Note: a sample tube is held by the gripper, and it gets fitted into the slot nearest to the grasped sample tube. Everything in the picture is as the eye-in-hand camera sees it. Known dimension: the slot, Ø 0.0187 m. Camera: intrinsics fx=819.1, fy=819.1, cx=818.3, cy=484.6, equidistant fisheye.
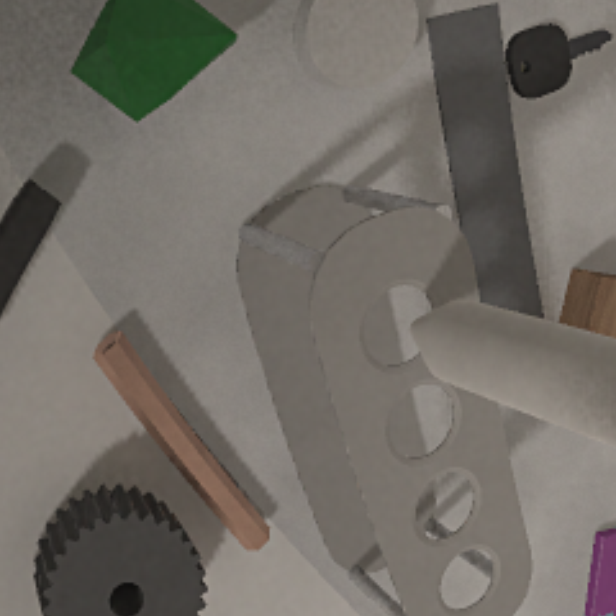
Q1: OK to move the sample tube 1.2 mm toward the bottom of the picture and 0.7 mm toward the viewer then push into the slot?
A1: Not yet. Tilt the sample tube's rear end 3.9° toward the bottom of the picture, pivoting on its tip. Then make that move, and guide it straight in.
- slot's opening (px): x=401, y=326
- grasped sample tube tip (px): x=417, y=328
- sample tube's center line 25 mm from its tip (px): x=483, y=349
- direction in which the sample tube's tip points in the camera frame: [-0.85, -0.30, 0.43]
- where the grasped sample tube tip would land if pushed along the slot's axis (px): x=406, y=322
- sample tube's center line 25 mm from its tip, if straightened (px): x=478, y=356
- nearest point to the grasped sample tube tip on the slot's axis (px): x=413, y=332
